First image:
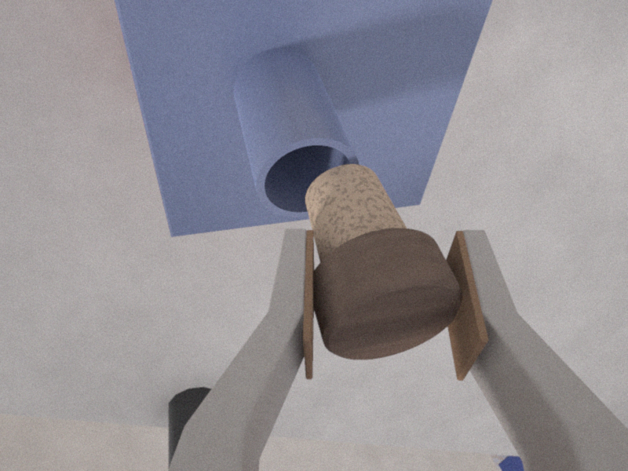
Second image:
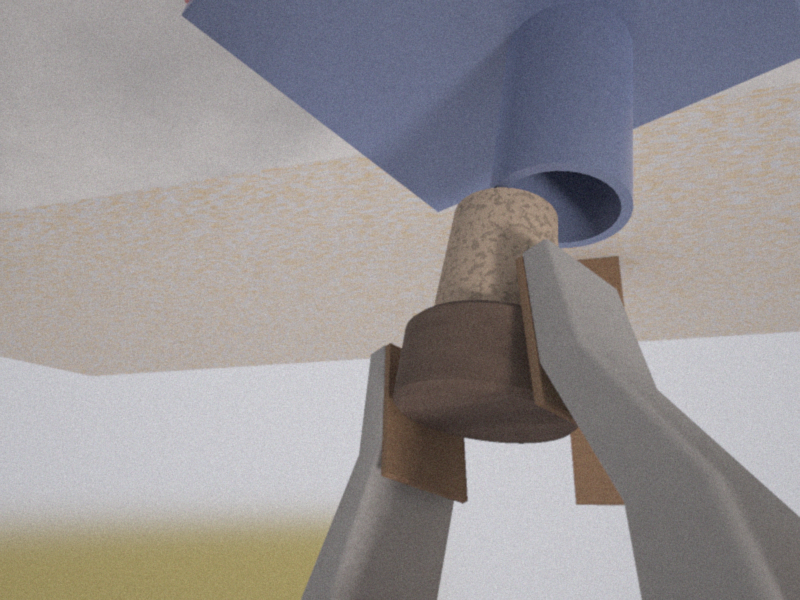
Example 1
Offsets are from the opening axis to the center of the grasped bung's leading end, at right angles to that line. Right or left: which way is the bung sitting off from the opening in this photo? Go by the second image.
left
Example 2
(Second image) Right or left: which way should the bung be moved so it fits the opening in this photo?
right
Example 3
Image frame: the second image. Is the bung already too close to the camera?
No
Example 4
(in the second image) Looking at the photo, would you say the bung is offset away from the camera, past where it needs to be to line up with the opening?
Yes
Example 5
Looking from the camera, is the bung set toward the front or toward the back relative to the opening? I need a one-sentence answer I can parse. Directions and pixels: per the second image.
It is set toward the back.
